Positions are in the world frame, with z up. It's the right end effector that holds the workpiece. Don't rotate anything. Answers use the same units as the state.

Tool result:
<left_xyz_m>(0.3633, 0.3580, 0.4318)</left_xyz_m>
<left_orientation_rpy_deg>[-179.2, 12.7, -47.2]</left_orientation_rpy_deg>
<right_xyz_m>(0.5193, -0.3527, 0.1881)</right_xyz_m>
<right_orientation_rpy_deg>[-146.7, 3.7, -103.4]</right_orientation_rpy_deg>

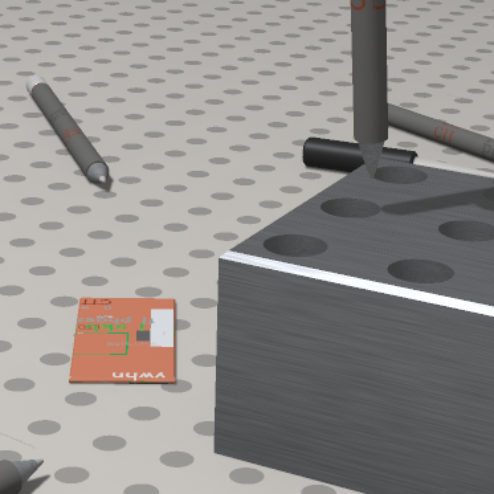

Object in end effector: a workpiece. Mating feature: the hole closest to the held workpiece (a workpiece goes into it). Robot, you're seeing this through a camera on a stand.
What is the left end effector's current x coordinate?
0.3633 m

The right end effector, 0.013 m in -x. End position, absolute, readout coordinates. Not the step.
(0.5063, -0.3527, 0.1881)

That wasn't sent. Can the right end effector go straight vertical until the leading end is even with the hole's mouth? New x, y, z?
(0.5193, -0.3527, 0.1774)
